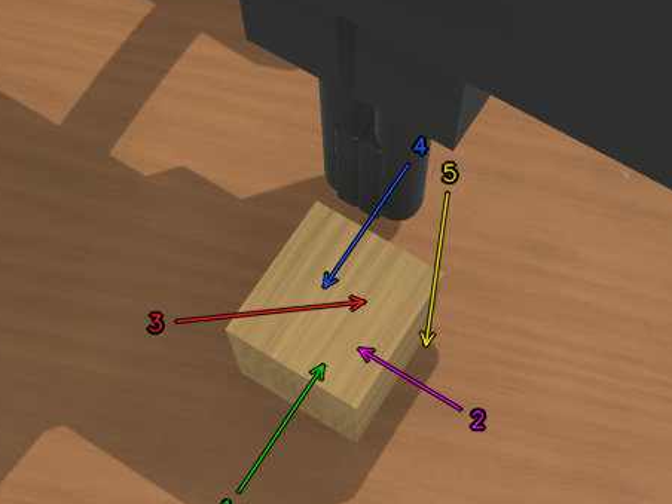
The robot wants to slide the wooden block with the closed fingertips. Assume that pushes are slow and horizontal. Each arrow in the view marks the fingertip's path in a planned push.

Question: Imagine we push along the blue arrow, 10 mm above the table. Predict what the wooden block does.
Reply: It slides, and turns counterclockwise by about 15° (seen from above).
